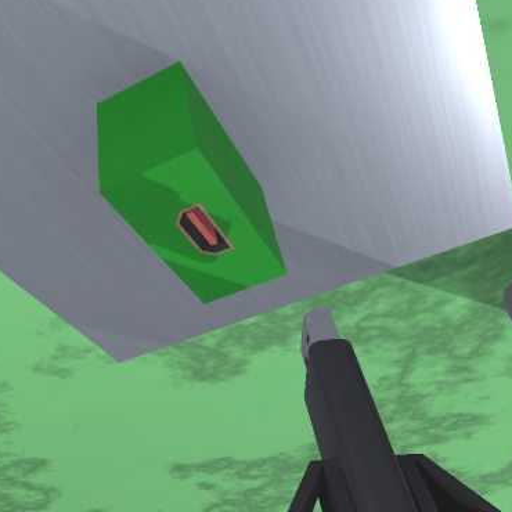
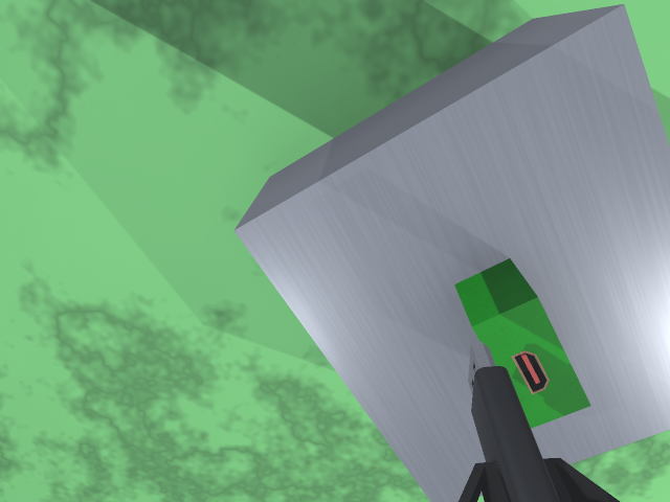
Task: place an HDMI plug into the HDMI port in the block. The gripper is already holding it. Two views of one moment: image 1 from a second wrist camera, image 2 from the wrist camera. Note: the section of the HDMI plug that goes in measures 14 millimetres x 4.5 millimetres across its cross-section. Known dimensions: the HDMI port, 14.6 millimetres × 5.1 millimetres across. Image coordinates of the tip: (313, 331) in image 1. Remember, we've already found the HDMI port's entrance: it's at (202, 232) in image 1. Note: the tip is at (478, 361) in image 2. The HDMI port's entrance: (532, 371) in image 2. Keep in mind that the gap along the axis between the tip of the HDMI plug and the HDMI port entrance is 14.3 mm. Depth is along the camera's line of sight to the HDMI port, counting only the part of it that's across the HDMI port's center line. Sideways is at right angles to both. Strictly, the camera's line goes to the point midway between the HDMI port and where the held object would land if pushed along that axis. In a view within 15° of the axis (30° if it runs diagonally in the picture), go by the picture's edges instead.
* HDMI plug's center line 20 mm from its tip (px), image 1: (344, 424)
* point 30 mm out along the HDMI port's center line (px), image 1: (229, 379)
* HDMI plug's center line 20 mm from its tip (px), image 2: (502, 431)
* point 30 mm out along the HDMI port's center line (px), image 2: (577, 454)
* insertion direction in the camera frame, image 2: [0.04, -0.40, 0.91]
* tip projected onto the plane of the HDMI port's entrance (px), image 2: (465, 329)
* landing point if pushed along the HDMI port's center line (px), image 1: (294, 271)

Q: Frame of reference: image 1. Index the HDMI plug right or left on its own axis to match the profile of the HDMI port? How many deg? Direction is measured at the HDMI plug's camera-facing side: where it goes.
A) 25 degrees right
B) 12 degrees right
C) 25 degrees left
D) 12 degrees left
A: C

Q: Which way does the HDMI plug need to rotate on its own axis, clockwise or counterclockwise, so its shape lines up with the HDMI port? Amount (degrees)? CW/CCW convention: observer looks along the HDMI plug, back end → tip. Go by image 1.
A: counterclockwise, 25 degrees

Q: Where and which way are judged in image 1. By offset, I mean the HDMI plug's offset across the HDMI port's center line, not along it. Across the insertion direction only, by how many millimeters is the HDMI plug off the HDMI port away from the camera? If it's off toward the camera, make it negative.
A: +19.3 mm

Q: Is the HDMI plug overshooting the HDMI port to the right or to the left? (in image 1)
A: right

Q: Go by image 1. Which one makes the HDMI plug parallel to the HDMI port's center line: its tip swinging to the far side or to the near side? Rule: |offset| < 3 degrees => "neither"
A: near side

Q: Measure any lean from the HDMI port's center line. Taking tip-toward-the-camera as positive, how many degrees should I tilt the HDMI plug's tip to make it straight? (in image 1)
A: 11 degrees
